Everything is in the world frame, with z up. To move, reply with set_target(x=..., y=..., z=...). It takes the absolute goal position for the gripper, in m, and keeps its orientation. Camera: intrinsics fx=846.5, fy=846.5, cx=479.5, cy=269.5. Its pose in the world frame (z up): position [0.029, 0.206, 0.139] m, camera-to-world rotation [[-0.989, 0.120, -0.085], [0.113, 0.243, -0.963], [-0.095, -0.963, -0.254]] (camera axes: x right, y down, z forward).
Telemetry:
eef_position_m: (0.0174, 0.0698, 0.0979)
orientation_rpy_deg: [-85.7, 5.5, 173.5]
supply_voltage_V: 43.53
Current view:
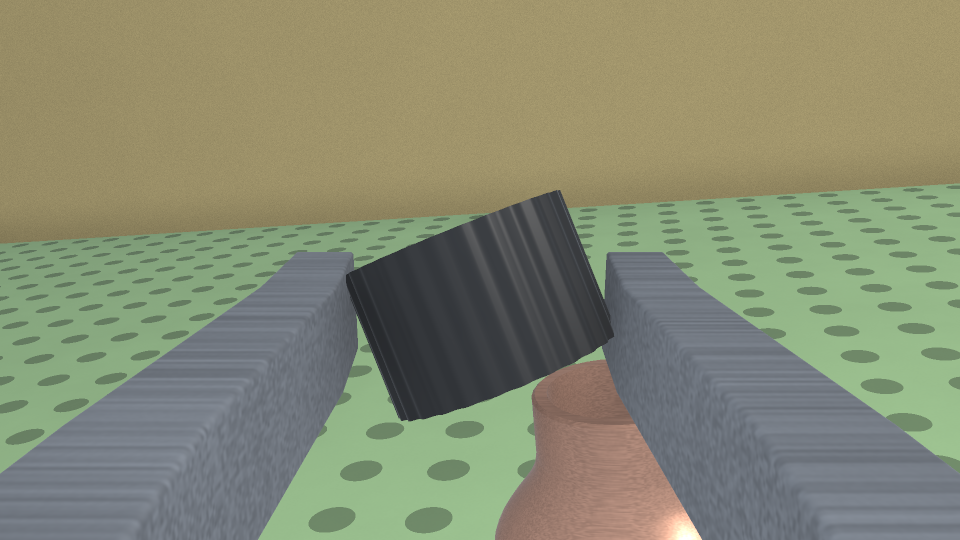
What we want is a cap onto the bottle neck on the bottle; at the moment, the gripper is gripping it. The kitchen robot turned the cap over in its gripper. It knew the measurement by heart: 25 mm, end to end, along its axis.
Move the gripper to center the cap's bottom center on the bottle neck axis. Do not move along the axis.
set_target(x=-0.0040, y=0.0570, z=0.0979)
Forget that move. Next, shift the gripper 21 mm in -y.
set_target(x=0.0174, y=0.0488, z=0.0979)
